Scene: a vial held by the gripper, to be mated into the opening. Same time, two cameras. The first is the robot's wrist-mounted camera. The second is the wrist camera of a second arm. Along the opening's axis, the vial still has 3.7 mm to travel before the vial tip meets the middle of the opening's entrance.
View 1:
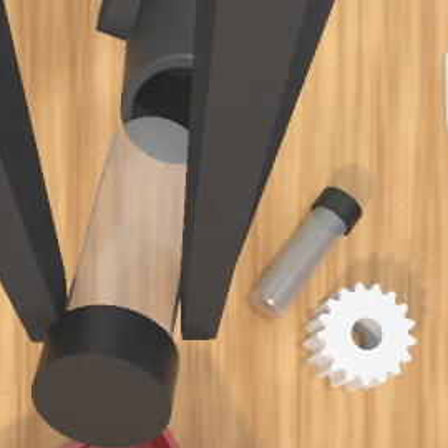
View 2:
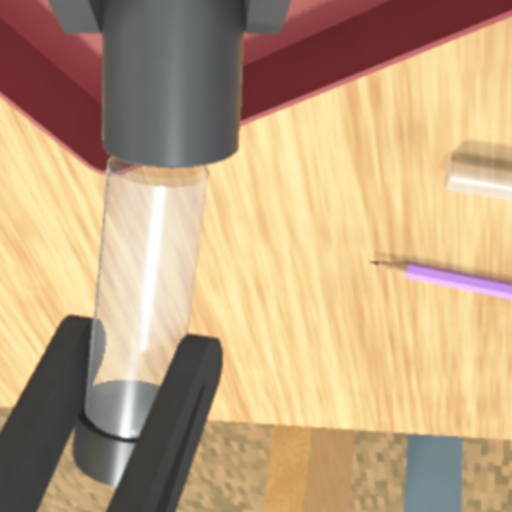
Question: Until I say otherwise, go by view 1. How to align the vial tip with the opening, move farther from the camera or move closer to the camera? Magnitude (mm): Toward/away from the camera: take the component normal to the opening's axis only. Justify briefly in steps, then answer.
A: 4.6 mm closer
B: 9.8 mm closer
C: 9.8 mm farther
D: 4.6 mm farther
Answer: View 1: tip at (156, 155), opening at (181, 113)
View 2: tip at (159, 160), opening at (171, 147)
Let g be the gap along the axis, d the offset away from view 1's camera, and s the offset to the right in view 1
s ≈ -3.5 mm
In view 1 it looks 5.8 mm out along the axis: 0.55 g + 0.84 d + 0.02 s = 5.8
In view 2 it looks 1.8 mm out along the axis: 0.95 g - 0.28 d + 0.11 s = 1.8
Solving: g = 3.7 mm, d = 4.6 mm
Answer: A
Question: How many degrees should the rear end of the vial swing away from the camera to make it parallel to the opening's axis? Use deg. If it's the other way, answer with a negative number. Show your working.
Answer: Tip at (156, 155)
30 mm back along its center line: (124, 297)
If it were straight, that would be at (148, 298)
The difference has a component of 1.1 px farther from the camera
At about 5.8 px/mm, that's 1.1 / 5.8 = 0.2 mm
Its rear end leans asin(0.2 / 30) = 0° that way
Answer: 0
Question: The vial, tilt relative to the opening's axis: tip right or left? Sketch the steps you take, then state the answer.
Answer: Tip at (156, 155)
30 mm back along its center line: (124, 297)
If it were straight, that would be at (148, 298)
The difference has a component of 24.0 px left
At about 7.77 px/mm, that's 24.0 / 7.77 = 3.1 mm
Its rear end leans asin(3.1 / 30) = 6° that way, so its tip points right
Answer: right
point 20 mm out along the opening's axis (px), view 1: (179, 202)
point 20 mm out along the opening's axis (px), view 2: (169, 287)
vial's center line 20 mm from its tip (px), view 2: (144, 290)
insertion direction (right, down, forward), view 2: [0.02, -0.94, -0.33]
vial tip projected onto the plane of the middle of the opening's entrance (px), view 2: (159, 135)
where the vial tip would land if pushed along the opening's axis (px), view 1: (156, 140)
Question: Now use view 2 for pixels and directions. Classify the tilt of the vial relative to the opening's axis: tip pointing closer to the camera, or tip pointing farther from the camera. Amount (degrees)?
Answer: 3 deg closer
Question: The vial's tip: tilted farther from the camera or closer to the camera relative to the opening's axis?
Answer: closer
